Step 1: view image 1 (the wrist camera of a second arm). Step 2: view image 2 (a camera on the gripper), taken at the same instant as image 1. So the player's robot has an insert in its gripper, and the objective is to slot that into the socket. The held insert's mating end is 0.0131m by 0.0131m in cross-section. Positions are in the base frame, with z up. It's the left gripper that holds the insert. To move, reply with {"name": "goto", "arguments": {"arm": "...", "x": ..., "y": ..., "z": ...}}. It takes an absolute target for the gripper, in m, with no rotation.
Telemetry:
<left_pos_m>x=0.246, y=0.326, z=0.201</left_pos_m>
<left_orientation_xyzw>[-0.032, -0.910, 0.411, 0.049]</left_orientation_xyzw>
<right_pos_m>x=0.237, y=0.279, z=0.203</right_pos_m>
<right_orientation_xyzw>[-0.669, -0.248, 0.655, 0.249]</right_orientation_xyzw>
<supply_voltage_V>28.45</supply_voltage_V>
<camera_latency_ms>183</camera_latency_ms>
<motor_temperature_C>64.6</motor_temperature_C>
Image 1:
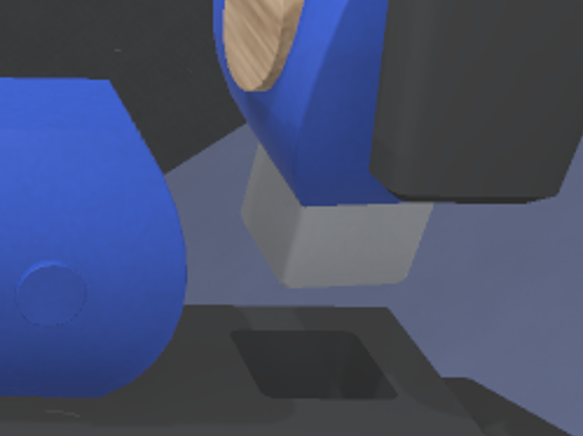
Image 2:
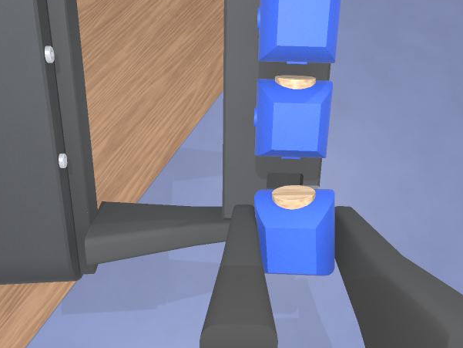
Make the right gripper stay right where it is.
{"name": "goto", "arguments": {"arm": "right", "x": 0.237, "y": 0.279, "z": 0.203}}
